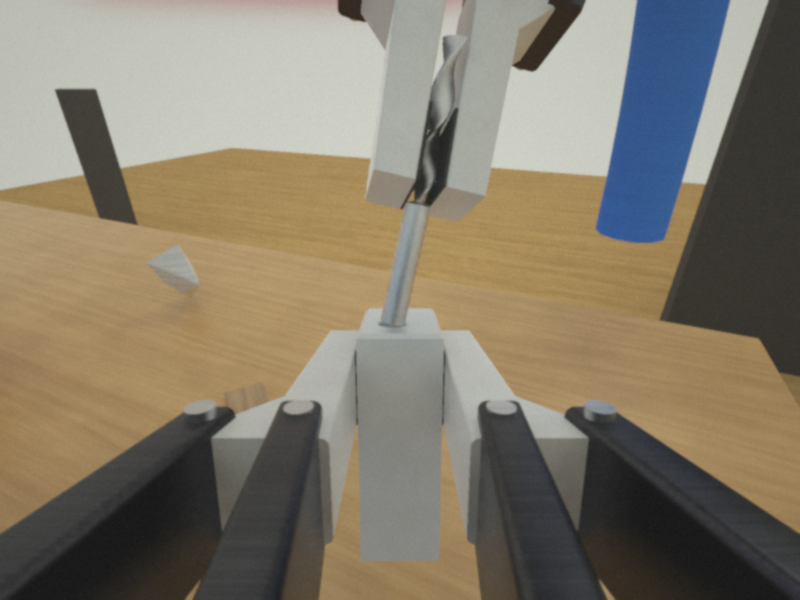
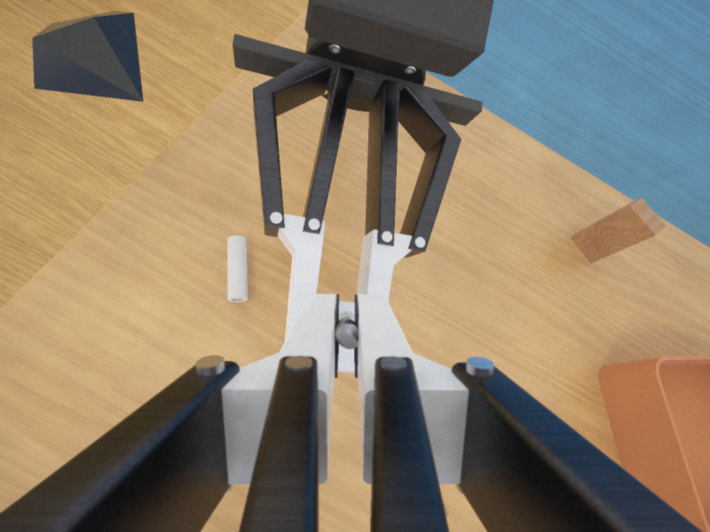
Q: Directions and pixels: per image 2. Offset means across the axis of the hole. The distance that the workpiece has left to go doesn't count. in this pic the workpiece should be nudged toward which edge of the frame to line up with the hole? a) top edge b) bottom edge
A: b
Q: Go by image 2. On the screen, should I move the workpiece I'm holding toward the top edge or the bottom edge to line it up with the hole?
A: bottom
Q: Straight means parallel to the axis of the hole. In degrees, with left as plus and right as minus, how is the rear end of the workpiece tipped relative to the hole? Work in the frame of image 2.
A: +12°
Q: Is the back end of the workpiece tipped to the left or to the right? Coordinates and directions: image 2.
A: left
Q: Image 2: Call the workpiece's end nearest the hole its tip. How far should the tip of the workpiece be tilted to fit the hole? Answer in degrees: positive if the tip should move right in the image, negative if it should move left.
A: -12°
